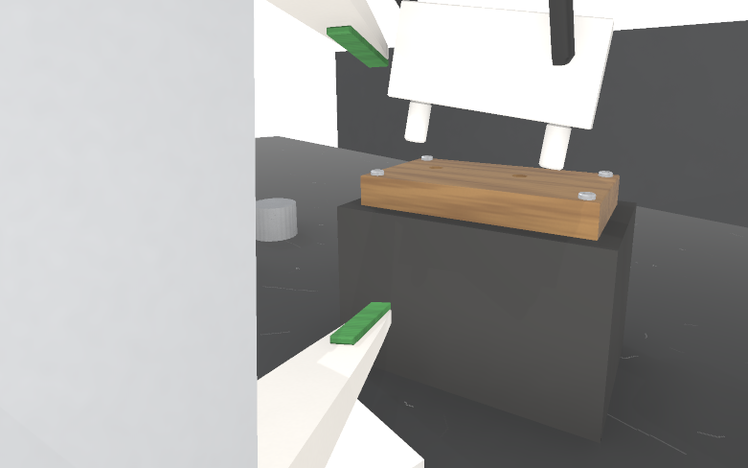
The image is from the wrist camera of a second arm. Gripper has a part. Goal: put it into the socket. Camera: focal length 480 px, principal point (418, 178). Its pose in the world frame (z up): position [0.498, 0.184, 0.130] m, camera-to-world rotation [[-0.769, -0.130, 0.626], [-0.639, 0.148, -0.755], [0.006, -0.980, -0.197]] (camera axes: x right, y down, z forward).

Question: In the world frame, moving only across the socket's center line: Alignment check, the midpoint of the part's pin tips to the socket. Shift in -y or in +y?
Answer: -y
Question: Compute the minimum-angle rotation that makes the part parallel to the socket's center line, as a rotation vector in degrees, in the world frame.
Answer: [-7, 5, 0]
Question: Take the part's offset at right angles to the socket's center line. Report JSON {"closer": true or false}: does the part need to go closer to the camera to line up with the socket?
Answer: {"closer": false}
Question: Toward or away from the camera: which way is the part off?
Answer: Toward the camera
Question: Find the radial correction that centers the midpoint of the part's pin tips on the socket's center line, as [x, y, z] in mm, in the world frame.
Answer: [44.9, -68.4, 0.0]
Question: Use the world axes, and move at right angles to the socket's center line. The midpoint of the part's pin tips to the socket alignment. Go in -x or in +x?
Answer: +x
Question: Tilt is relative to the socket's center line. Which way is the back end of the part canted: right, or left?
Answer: It's canted right.
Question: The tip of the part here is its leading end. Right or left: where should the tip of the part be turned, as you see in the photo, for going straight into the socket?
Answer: right
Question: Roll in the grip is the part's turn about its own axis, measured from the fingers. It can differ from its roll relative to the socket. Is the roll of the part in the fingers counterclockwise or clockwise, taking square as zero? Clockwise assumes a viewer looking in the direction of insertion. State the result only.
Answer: Counterclockwise
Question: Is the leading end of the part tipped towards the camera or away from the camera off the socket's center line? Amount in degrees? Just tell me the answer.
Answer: Towards, 3 degrees
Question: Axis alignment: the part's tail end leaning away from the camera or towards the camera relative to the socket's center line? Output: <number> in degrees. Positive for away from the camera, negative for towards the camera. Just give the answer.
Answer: 3
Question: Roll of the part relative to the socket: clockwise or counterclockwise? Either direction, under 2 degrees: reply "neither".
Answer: Counterclockwise
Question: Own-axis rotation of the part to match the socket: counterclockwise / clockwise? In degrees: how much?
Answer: Clockwise, 6 degrees
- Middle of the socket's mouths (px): (476, 171)
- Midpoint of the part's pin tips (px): (479, 153)
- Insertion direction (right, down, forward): [-0.01, 0.98, 0.20]
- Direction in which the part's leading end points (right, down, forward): [-0.16, 0.97, 0.16]
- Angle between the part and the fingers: 21 degrees
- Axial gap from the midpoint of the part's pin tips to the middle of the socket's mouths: 21 mm
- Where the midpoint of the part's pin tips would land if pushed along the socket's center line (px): (477, 220)
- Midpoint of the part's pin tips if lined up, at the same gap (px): (477, 128)
